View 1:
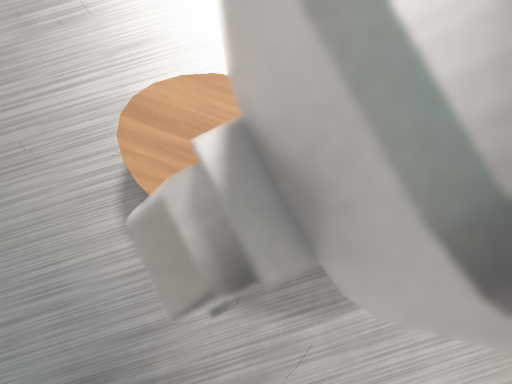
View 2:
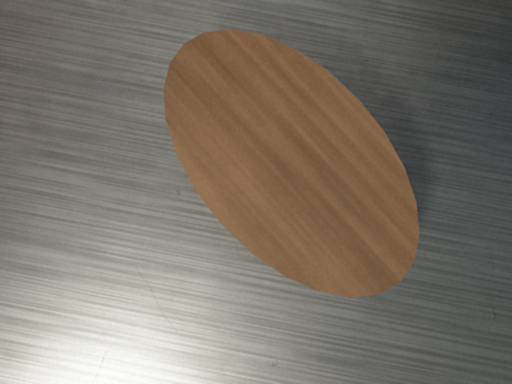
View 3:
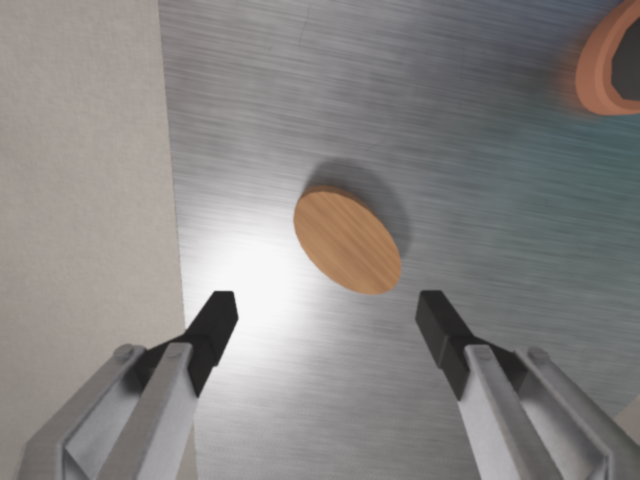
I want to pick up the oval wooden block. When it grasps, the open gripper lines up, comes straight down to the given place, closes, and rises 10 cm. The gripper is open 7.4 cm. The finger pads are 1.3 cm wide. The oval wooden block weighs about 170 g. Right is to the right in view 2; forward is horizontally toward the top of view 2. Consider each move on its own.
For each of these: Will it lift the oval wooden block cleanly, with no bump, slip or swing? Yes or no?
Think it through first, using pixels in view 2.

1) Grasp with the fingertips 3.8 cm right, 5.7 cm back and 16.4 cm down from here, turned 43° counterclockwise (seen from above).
Open fingertips: (260, 236) and (374, 133)
Their height above the table: 1.7 cm
Way in: a finger hits the oval wooden block at (270, 250).
Answer: No

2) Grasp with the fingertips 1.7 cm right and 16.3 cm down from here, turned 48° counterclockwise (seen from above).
Open fingertips: (222, 121) and (327, 10)
Their height above the table: 1.8 cm
Way in: a finger hits the oval wooden block at (230, 128).
Answer: No
